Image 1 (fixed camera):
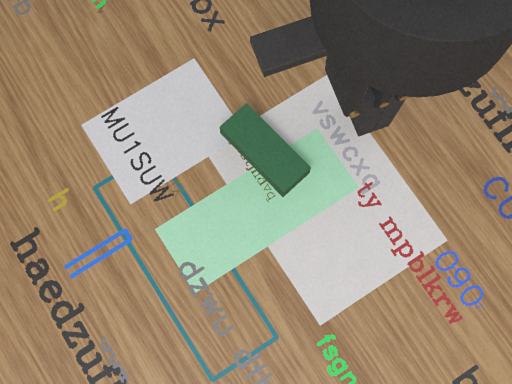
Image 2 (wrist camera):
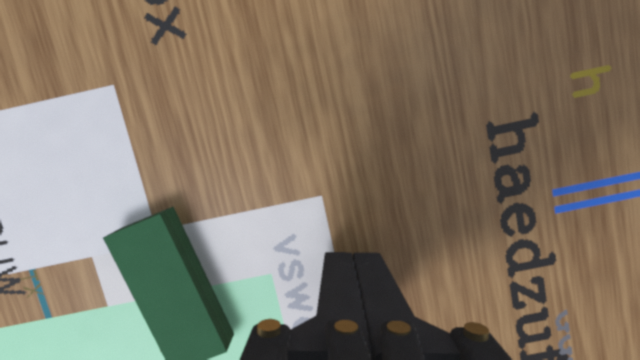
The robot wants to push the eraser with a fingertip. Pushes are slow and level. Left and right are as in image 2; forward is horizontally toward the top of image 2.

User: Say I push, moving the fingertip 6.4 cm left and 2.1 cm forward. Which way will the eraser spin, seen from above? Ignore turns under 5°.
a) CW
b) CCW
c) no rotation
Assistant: b

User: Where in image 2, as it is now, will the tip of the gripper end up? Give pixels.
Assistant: [156, 225]

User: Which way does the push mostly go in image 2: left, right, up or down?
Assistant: left

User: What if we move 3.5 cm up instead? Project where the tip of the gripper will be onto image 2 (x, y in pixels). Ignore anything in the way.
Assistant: [361, 347]

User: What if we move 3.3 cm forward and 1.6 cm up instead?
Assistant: [357, 199]
